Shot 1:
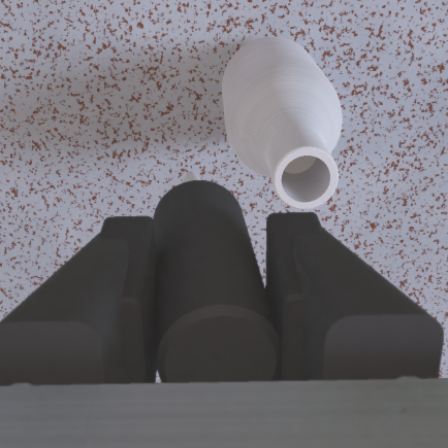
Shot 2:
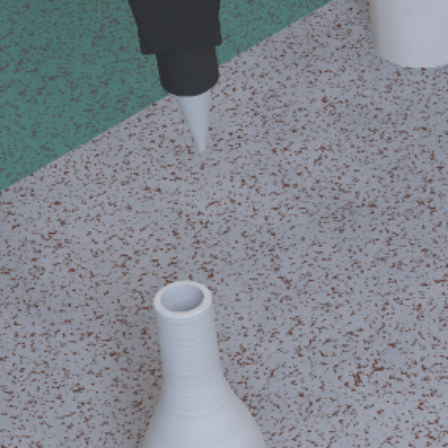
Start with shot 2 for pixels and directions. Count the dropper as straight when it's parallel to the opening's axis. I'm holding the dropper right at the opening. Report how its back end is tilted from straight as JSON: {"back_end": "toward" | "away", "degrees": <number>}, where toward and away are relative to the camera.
{"back_end": "toward", "degrees": 4}
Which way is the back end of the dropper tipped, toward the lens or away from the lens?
Toward the lens
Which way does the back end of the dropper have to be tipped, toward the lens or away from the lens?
Away from the lens
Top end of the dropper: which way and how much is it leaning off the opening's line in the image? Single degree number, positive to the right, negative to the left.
-2°
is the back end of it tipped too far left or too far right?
left
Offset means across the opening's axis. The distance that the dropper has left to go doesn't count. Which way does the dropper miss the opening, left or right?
right
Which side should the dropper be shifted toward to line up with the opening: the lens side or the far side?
the lens side
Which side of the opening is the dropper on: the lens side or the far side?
the far side
